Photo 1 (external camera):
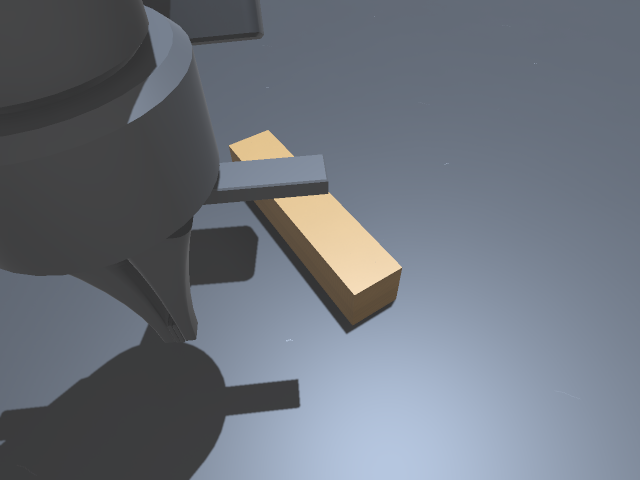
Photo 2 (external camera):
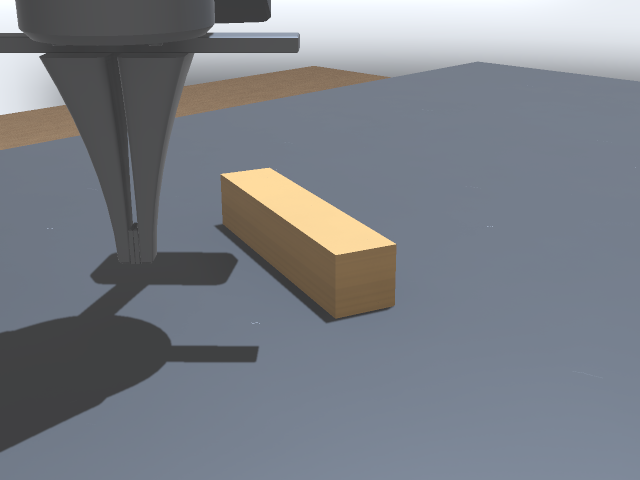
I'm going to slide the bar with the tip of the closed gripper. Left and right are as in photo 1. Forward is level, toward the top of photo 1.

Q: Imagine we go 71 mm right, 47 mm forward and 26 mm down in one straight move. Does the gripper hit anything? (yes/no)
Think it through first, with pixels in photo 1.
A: Path of the gripper's tip: [182, 333] to [337, 278]
Height above the table: 31 mm to 6 mm
After 71 mm, a finger hits the bar at [324, 258].
Answer: yes
